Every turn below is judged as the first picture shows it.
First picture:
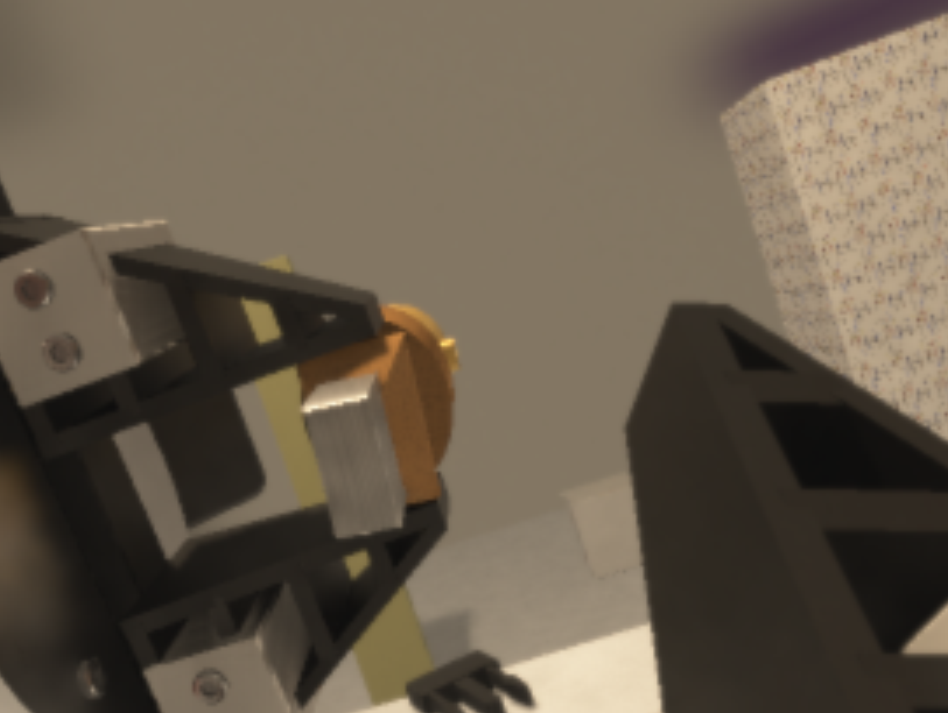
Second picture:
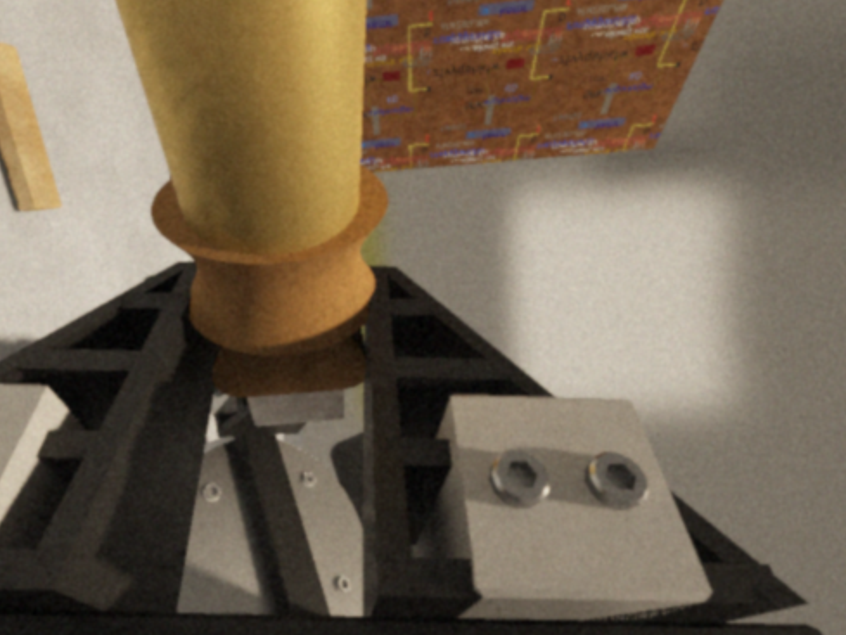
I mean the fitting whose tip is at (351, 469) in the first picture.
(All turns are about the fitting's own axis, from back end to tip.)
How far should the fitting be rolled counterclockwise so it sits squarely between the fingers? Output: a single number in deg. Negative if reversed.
+7
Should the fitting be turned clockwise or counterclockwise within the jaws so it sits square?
Counterclockwise
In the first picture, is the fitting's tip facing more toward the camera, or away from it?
Toward
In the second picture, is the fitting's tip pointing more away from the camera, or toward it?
Away
